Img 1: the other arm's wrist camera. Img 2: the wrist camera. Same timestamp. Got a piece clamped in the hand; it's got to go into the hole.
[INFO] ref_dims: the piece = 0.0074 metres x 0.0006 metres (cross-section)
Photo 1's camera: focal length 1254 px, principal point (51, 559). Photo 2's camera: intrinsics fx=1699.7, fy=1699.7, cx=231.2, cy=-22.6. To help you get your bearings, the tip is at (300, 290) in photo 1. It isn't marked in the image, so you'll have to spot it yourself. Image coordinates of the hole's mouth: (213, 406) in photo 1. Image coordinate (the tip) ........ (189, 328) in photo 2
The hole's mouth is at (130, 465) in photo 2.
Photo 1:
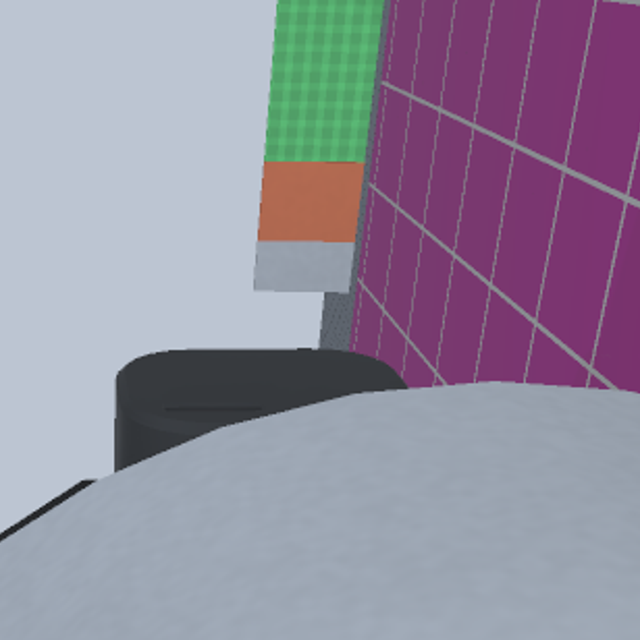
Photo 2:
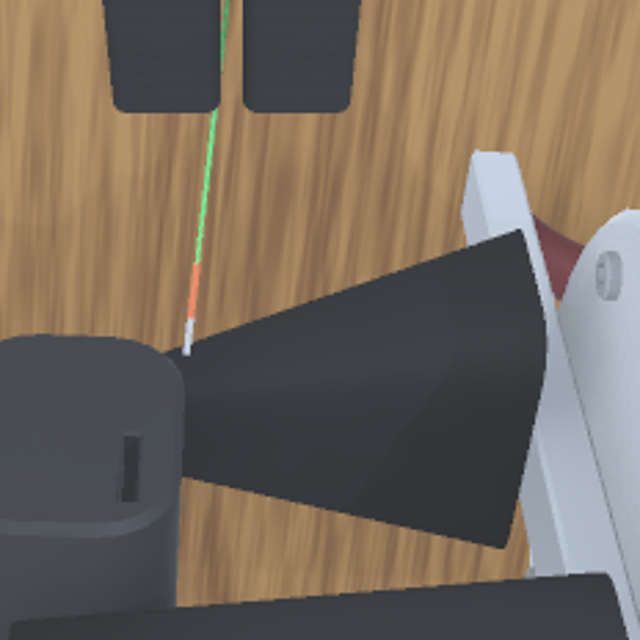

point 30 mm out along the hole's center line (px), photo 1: (234, 31)
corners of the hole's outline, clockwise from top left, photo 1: (165, 404), (260, 403), (263, 409), (166, 410)
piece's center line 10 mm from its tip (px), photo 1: (314, 161)
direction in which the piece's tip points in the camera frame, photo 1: [0.00, 0.87, 0.50]
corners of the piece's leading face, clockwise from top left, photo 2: (189, 302), (196, 303), (189, 354), (183, 354)
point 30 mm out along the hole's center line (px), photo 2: (137, 192)
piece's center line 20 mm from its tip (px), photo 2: (211, 142)
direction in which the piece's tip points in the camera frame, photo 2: [-0.10, 0.89, 0.45]
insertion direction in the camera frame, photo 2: [-0.05, 0.89, 0.46]
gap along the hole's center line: 11.4 mm
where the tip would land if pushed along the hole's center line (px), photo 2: (185, 424)
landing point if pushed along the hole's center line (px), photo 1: (289, 426)

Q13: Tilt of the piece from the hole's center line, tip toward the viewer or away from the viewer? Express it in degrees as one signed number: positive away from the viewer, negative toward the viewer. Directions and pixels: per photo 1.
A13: 3

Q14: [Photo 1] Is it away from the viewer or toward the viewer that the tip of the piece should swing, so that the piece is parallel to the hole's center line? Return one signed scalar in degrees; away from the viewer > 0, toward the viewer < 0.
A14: -3

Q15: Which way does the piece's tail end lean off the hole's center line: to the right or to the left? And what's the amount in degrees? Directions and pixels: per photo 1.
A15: 1° right

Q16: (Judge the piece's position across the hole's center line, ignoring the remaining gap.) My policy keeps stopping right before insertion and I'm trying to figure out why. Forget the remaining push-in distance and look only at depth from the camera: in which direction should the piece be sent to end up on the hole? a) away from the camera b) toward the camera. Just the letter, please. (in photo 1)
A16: a

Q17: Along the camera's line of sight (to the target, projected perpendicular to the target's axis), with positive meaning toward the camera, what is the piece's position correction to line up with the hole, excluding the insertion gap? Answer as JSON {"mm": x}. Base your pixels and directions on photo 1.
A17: {"mm": -3.9}

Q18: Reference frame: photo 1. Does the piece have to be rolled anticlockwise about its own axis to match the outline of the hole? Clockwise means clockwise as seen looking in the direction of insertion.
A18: yes

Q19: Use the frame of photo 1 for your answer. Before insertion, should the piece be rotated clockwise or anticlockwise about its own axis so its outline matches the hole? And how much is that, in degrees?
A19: 3° anticlockwise

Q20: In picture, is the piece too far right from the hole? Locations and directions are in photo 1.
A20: Yes

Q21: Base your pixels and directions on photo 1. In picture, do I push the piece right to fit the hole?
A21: No

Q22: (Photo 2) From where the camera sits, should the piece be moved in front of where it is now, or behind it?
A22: in front

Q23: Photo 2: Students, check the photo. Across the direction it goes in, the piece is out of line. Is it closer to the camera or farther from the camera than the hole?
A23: Farther
